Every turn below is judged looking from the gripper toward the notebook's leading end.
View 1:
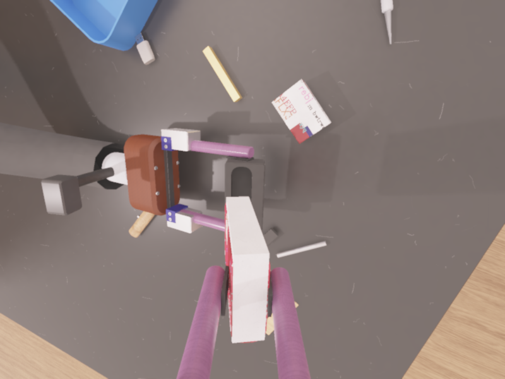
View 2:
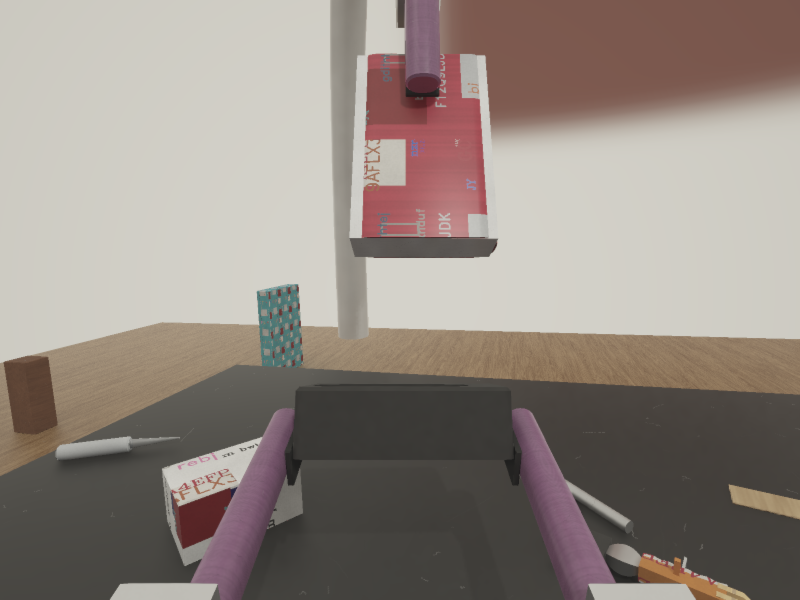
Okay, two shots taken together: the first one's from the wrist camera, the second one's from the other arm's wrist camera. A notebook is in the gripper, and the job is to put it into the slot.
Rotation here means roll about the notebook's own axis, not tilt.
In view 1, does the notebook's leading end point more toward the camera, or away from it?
Away
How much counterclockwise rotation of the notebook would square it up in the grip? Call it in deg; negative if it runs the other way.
0
